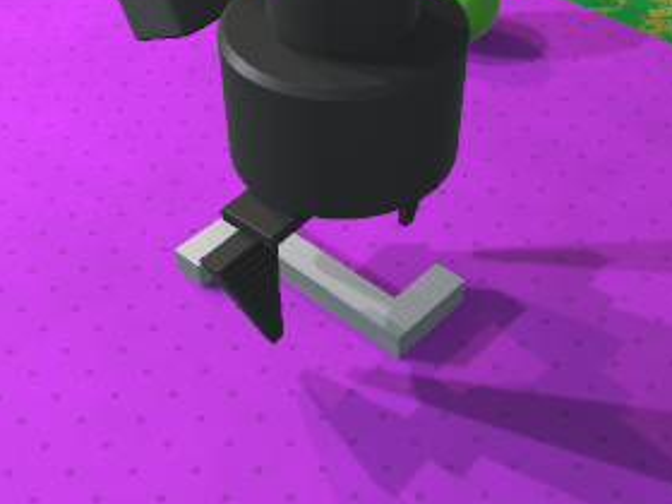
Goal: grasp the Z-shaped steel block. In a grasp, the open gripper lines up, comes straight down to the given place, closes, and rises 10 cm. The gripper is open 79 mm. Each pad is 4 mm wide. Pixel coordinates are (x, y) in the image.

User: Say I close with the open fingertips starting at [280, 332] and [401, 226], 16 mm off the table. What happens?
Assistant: The fingers miss it, and close on air.
